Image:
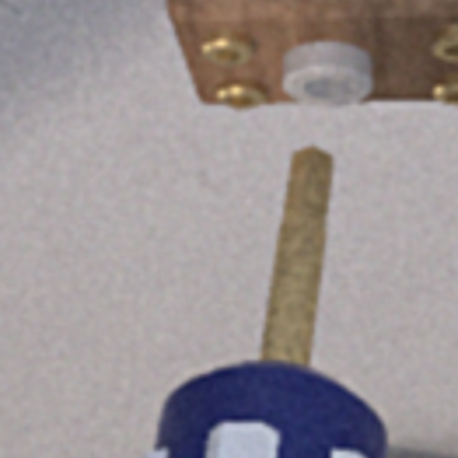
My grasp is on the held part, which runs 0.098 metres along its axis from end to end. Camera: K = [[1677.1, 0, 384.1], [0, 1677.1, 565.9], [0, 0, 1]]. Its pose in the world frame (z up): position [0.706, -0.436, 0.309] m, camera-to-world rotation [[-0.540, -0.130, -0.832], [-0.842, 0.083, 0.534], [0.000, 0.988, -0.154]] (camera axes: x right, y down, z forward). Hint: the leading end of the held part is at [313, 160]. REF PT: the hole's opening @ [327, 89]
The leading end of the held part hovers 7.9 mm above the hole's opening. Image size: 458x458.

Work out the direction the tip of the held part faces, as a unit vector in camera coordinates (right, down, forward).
[0.08, -0.86, 0.50]

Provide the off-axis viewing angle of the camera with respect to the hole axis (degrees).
65 degrees

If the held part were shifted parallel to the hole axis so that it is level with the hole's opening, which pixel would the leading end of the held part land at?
[313, 89]

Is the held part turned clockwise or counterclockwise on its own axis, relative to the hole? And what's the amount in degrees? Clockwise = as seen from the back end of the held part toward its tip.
Can't tell exactly from this view: probably between 23 degrees clockwise and 12 degrees counterclockwise. I'd look again from closer, or from another side.

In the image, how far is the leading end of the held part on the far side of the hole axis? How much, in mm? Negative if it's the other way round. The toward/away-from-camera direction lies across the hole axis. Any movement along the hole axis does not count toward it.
0

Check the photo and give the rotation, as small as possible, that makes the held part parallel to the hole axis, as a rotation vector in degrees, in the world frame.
[-7, -21, 0]

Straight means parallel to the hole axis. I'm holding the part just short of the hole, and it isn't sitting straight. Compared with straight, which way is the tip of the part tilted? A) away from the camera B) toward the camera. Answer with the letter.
A

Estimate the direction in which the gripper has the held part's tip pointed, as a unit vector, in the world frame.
[-0.35, 0.13, -0.93]

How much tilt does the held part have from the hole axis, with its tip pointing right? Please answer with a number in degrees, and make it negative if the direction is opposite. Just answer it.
+6

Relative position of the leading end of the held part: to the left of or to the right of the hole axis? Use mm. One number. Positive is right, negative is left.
-2
